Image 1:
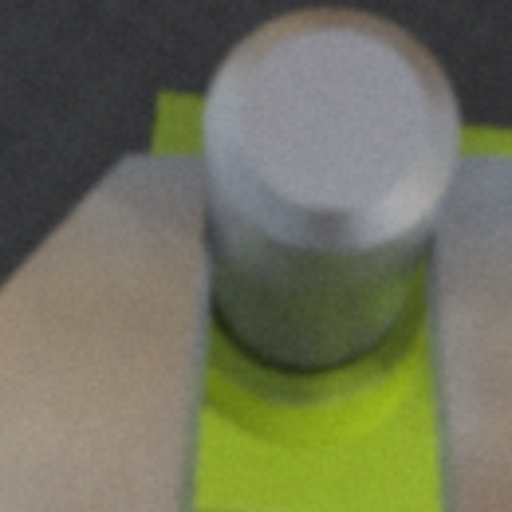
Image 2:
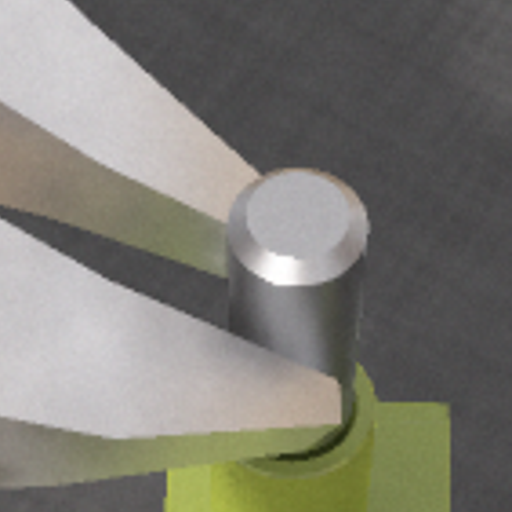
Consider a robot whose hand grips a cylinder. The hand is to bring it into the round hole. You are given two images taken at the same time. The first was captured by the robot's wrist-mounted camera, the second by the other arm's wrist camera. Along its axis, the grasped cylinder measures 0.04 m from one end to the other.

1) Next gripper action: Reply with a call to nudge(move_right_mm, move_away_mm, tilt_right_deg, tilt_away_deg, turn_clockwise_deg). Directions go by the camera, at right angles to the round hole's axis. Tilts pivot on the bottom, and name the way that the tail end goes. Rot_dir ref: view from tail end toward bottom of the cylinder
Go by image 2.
nudge(0.1, 0.5, 0, 2, 0)
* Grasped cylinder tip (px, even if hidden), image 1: (310, 275)
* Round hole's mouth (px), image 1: (304, 273)
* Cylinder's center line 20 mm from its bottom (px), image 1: (320, 207)
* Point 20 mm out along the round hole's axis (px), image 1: (302, 207)
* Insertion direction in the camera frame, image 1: [-0.02, 0.26, 0.96]
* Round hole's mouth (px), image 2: (291, 404)
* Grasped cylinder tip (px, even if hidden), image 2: (290, 406)
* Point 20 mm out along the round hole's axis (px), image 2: (294, 310)
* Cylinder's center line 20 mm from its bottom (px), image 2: (294, 317)
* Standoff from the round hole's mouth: 0.3 mm
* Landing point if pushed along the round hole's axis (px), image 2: (290, 408)
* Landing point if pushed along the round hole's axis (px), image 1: (310, 276)
